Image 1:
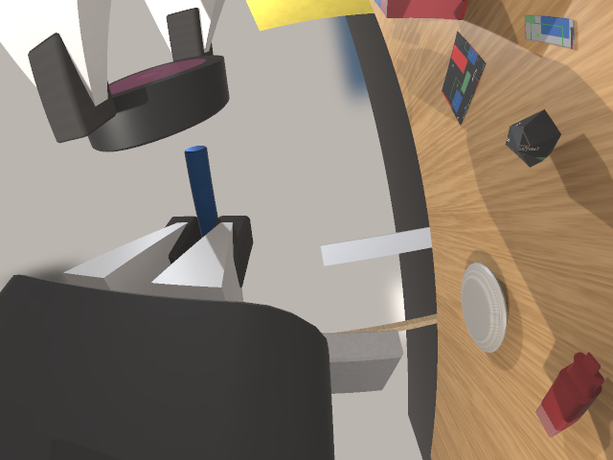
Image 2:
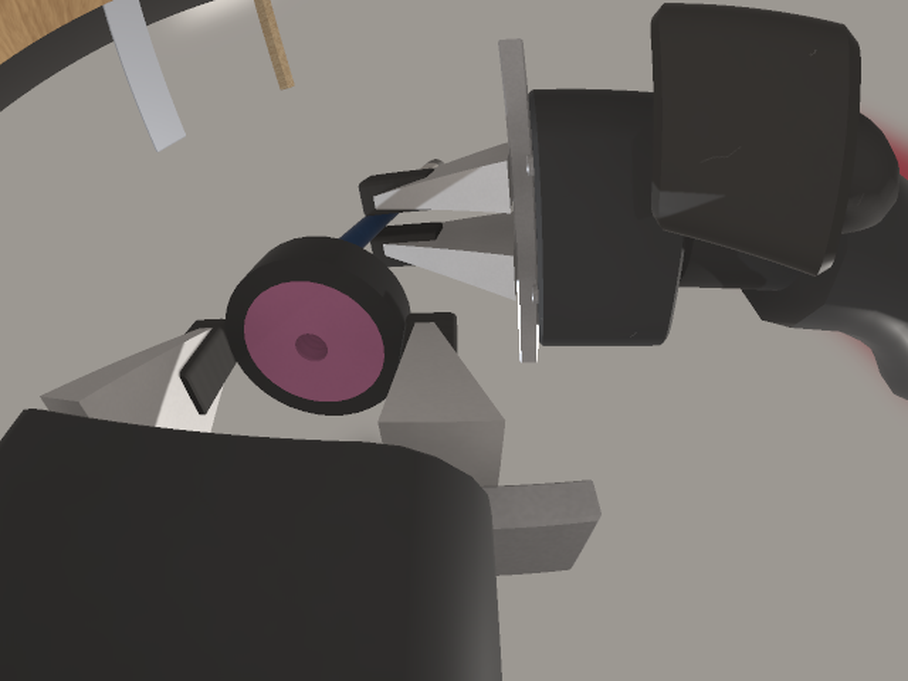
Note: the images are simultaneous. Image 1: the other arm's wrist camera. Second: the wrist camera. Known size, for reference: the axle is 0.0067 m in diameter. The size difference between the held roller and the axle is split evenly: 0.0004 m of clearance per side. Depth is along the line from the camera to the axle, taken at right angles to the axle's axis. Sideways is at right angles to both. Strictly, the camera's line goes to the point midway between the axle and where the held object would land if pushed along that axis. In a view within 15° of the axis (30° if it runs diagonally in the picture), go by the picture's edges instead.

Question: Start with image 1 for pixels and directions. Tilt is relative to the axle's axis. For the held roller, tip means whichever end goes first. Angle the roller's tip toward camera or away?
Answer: toward
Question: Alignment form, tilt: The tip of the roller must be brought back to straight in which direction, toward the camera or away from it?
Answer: The tip must be brought back 10° toward the camera.
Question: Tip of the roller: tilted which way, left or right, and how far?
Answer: 6° to the right
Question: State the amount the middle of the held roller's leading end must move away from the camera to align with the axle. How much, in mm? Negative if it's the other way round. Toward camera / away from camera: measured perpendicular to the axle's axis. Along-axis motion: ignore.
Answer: -5.3
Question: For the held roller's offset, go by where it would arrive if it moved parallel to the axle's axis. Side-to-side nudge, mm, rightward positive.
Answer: 9.1 mm
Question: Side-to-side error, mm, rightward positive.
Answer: -9.1 mm
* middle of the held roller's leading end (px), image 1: [159, 116]
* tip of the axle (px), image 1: [195, 148]
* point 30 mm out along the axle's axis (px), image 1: [185, 43]
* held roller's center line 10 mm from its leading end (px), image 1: [150, 84]
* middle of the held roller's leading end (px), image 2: [325, 316]
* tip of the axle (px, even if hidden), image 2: [335, 258]
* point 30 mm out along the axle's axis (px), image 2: [271, 323]
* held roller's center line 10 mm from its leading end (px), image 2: [314, 340]
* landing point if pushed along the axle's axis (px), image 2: [343, 295]
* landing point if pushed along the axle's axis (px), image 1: [164, 150]
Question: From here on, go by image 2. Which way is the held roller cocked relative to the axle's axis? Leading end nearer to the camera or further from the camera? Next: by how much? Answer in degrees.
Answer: 8° further
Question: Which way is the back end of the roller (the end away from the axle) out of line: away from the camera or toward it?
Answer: Toward it
